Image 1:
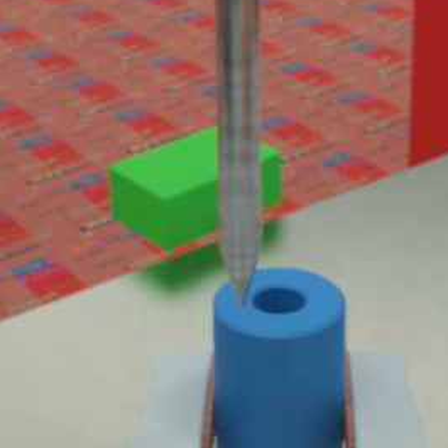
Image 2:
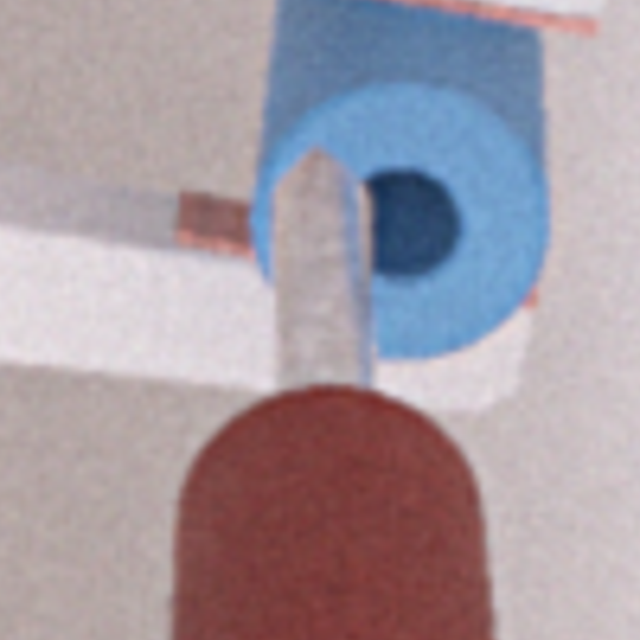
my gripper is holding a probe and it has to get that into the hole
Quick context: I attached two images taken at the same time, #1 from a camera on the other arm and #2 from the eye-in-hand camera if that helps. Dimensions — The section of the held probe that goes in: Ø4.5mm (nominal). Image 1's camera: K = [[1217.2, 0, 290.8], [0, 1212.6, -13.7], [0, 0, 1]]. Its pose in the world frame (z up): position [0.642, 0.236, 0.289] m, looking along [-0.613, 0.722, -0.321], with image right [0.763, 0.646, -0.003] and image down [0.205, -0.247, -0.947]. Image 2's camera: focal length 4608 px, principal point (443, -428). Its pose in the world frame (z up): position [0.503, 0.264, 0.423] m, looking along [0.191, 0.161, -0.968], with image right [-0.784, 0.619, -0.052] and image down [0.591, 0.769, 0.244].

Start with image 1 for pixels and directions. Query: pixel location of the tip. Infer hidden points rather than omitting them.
(241, 305)
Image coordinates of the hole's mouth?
(279, 298)
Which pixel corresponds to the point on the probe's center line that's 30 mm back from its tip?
(237, 32)
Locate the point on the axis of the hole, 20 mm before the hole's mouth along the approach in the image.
(278, 129)
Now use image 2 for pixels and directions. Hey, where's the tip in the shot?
(318, 149)
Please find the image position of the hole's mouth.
(400, 226)
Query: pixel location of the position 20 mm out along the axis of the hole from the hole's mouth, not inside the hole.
(395, 404)
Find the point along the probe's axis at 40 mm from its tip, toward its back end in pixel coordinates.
(330, 537)
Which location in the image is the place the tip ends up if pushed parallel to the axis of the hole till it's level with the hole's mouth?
(319, 134)
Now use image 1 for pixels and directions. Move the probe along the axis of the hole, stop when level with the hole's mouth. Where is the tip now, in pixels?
(241, 322)
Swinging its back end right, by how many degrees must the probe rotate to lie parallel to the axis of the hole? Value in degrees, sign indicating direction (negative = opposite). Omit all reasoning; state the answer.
0
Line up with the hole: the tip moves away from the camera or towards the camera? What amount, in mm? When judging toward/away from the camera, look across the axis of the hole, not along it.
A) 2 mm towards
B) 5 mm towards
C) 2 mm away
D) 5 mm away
D
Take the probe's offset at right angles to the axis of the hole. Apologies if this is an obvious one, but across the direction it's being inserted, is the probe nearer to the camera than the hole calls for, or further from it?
nearer
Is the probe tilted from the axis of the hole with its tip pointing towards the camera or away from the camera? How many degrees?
towards, 2°
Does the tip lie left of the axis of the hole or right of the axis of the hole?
left
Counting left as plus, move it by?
-4 mm
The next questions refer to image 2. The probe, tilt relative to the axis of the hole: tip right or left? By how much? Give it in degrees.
left, 2°
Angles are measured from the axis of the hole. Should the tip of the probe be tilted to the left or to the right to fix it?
The tip should be tilted to the right.
